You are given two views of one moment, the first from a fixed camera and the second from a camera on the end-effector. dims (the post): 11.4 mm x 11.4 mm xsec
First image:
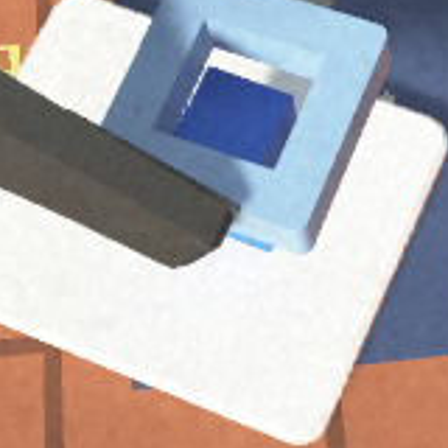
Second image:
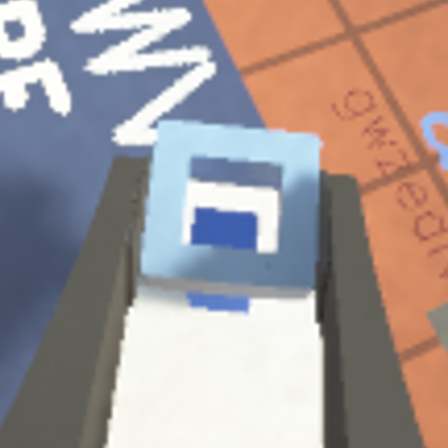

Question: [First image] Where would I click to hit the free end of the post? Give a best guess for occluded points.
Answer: x=231, y=118

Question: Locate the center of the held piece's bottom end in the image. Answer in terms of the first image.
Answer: x=247, y=120

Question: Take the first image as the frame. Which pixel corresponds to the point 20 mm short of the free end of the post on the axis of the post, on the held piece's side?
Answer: x=214, y=39

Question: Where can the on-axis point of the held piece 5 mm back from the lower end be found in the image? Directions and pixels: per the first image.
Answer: x=241, y=102

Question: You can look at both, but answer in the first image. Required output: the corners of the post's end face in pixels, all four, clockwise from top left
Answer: x=208, y=64, x=293, y=95, x=254, y=174, x=168, y=142

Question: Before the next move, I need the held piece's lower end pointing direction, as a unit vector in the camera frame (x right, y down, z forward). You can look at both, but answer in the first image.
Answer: [0.10, 0.52, 0.85]

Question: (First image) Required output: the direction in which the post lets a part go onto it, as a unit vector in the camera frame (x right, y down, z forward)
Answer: [0.06, 0.54, 0.84]

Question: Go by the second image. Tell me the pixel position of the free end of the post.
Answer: x=223, y=240

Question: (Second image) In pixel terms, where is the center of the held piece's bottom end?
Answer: x=231, y=218

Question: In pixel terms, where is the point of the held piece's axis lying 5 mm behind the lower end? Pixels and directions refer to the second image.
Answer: x=232, y=208

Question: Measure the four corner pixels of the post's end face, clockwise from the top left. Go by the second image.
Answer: x=194, y=205, x=260, y=213, x=254, y=274, x=186, y=267

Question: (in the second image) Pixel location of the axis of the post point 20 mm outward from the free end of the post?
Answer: x=226, y=194

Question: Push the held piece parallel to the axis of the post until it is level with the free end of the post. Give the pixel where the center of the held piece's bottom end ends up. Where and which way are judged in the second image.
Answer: x=230, y=225

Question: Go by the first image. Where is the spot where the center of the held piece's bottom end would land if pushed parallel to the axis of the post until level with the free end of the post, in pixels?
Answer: x=249, y=132

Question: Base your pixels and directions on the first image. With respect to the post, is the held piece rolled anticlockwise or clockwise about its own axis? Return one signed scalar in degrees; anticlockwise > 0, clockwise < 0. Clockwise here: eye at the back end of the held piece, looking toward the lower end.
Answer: 1

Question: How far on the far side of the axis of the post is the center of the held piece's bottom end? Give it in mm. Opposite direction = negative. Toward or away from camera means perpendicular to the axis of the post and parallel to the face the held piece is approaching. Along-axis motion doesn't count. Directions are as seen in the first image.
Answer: -2

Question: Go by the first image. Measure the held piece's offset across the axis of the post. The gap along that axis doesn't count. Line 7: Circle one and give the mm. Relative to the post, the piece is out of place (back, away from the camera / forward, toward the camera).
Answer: Forward, toward the camera, 2 mm

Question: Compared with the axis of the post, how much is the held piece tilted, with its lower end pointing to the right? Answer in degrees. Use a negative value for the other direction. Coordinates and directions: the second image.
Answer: -2
